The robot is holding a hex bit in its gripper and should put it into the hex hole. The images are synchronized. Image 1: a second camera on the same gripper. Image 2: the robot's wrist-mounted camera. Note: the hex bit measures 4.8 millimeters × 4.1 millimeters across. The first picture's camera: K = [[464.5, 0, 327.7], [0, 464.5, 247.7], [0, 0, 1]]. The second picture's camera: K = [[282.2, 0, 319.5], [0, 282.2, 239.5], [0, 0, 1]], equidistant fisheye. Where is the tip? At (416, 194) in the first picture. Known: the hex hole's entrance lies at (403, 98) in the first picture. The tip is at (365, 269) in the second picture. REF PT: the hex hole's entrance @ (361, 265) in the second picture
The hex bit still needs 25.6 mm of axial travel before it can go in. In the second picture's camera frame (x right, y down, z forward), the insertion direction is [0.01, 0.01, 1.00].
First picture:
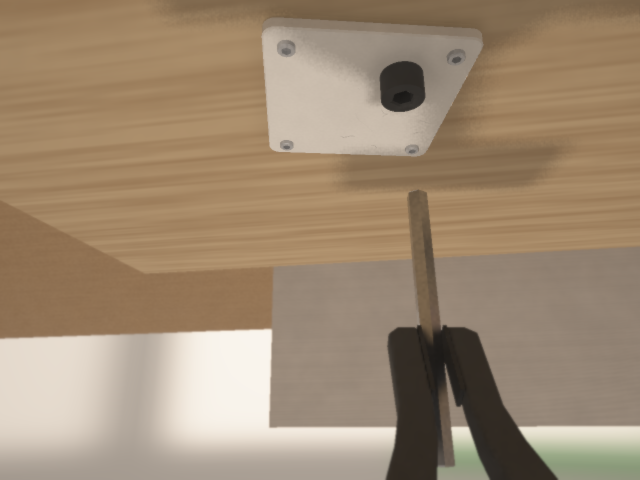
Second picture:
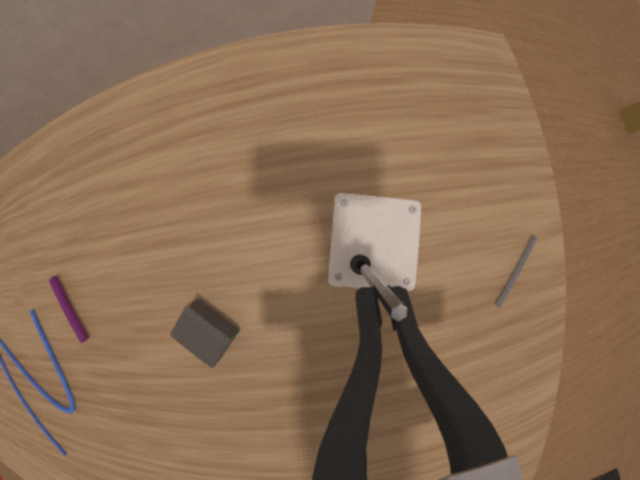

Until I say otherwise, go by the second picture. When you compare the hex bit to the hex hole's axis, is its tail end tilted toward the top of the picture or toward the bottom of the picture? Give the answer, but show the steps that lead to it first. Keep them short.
Tip at (365, 269)
50 mm back along its center line: (393, 305)
If it were straight, that would be at (392, 287)
The difference has a component of 18.9 px toward the bottom of the picture
At about 3.6 px/mm, that's 18.9 / 3.6 = 5.2 mm
Its tail end leans asin(5.2 / 50) = 6° that way, so its tip points toward the top of the picture
=> down

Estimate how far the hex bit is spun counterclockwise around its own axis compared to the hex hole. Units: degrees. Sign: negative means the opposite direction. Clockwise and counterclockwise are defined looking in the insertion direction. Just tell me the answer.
5

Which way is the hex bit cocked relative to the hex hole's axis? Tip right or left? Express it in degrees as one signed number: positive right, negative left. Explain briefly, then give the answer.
Tip at (365, 269)
50 mm back along its center line: (393, 305)
If it were straight, that would be at (392, 287)
The difference has a component of 1.7 px right
At about 3.54 px/mm, that's 1.7 / 3.54 = 0.5 mm
Its tail end leans asin(0.5 / 50) = 1° that way, so its tip points left
=> -1

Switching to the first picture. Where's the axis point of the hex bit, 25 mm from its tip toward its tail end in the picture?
(426, 298)

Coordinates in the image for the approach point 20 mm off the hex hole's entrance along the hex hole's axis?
(408, 171)

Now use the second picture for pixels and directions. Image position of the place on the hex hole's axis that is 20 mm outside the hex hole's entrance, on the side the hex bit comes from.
(366, 268)

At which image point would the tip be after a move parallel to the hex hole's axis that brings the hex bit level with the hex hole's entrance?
(358, 264)

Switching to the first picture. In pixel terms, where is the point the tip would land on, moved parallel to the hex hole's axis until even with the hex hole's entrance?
(409, 99)
